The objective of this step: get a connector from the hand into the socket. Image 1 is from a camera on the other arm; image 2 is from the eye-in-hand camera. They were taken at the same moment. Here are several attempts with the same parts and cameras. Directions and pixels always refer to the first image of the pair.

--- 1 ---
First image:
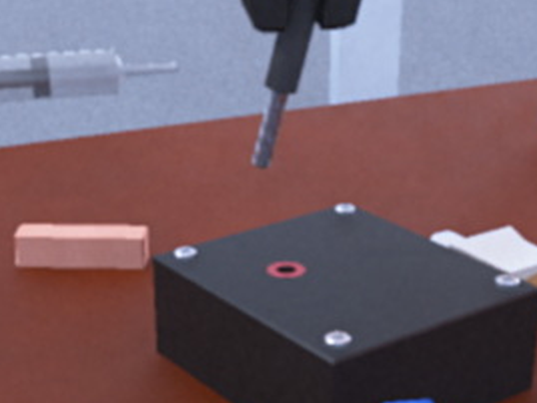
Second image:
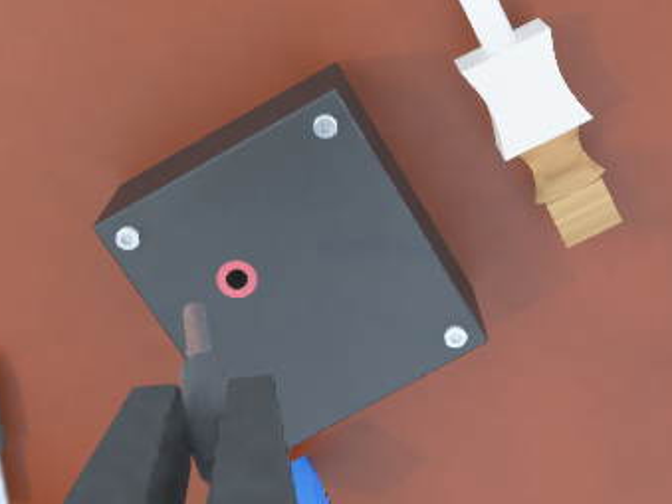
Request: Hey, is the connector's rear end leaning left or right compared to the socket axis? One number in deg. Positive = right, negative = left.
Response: +14

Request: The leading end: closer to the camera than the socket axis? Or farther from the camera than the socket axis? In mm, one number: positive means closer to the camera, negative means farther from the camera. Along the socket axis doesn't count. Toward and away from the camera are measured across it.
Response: -4.6

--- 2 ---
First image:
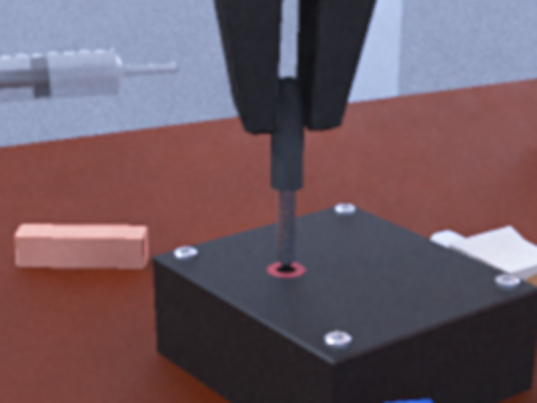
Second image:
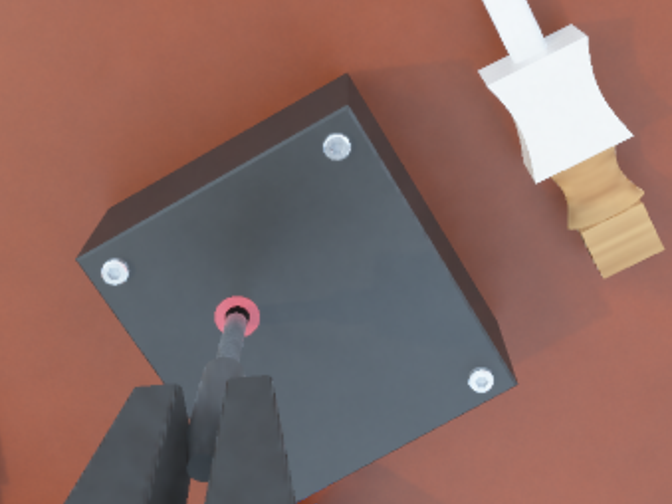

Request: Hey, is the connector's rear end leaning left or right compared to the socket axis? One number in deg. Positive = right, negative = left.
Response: 0

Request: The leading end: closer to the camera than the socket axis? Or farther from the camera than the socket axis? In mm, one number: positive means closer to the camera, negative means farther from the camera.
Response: 0.0

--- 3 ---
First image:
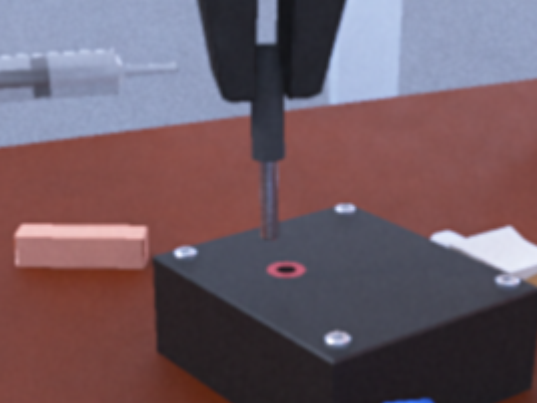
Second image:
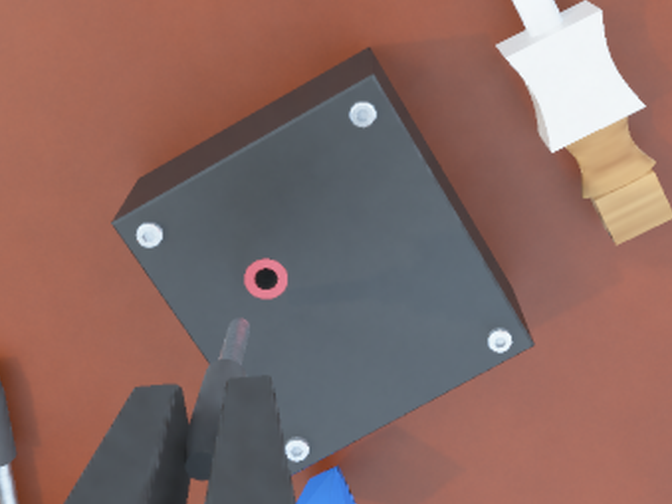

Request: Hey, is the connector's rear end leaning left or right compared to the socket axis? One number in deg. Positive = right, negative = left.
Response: -1

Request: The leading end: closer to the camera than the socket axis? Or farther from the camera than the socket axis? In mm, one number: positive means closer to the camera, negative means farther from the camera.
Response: +5.2

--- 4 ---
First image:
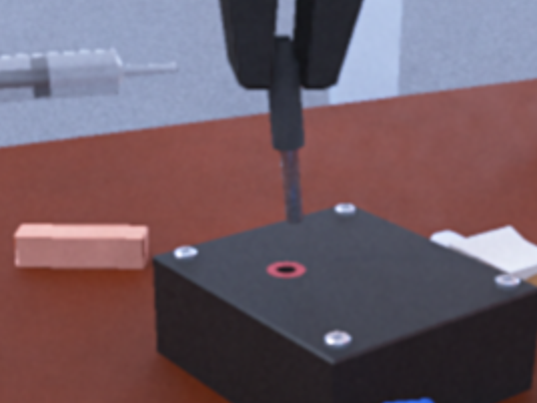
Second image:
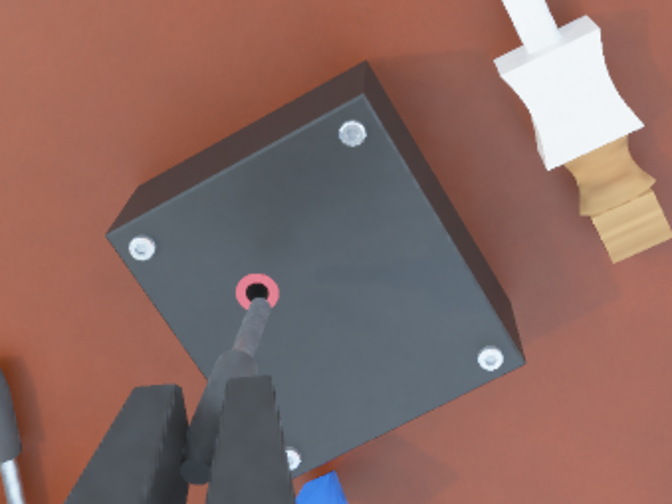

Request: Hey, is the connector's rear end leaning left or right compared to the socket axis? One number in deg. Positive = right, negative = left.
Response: -5

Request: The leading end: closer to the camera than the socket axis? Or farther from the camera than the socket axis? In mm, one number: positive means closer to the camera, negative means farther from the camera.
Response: -3.5

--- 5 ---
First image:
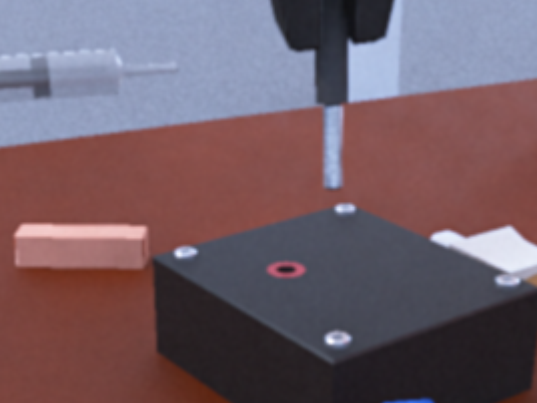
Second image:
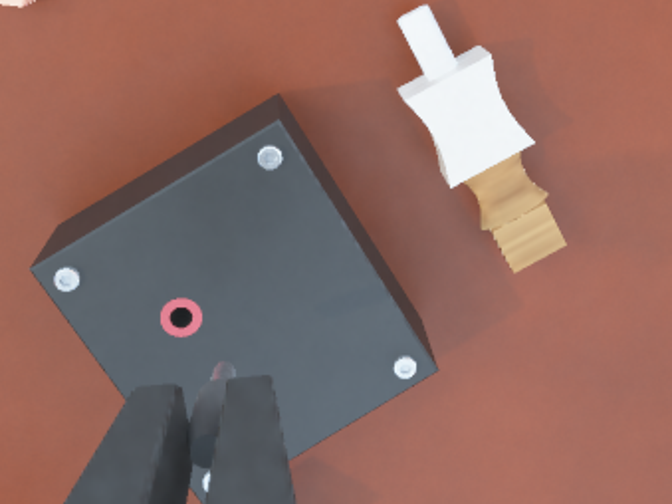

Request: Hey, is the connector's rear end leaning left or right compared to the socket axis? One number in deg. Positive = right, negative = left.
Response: -2

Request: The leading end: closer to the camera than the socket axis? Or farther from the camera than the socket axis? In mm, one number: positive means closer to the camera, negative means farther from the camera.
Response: +0.4

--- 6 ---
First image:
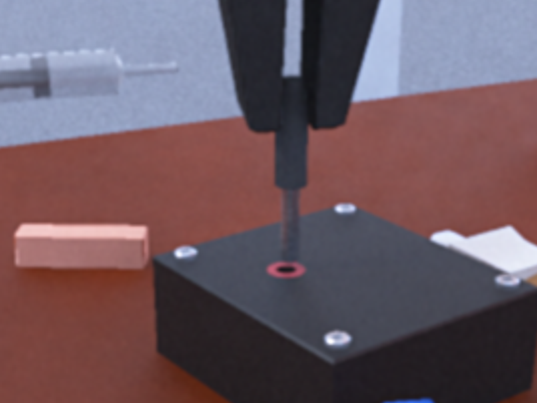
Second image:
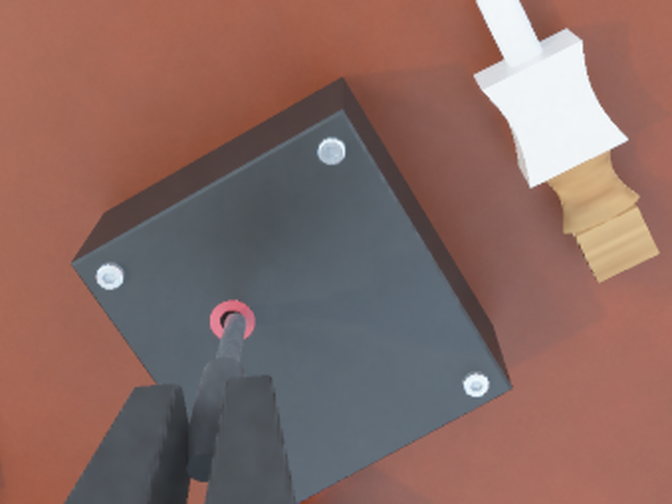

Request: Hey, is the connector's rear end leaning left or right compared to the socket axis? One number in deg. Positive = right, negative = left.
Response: 0

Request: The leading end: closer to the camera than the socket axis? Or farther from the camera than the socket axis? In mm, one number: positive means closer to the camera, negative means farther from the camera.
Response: -1.0
